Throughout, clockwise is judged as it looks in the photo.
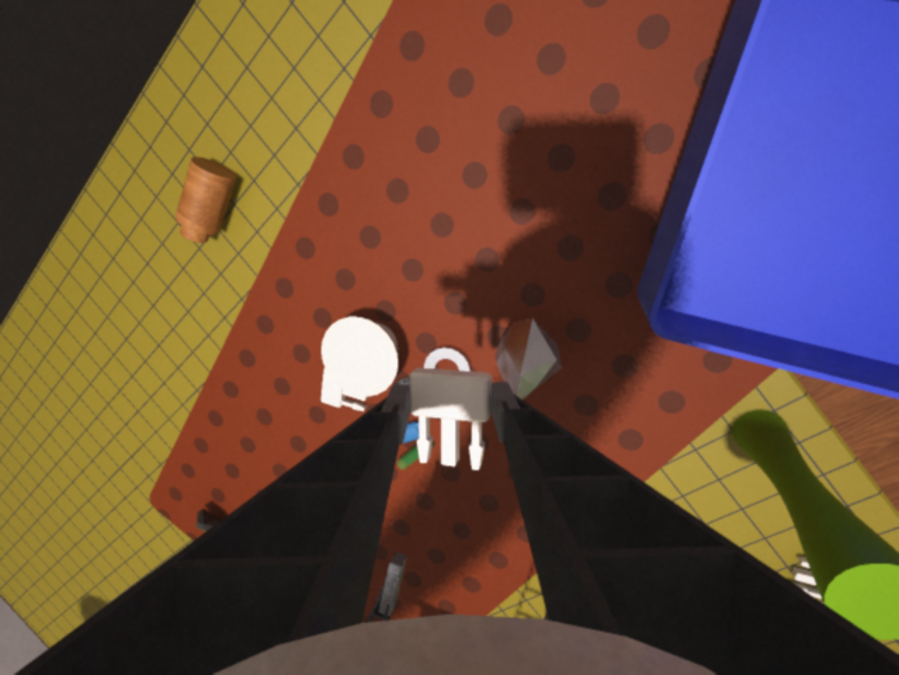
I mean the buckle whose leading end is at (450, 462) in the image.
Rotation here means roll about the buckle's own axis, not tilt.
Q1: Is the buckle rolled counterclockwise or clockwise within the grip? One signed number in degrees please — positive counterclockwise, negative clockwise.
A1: -16
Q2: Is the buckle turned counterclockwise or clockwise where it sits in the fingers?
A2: clockwise
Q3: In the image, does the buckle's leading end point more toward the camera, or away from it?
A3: away
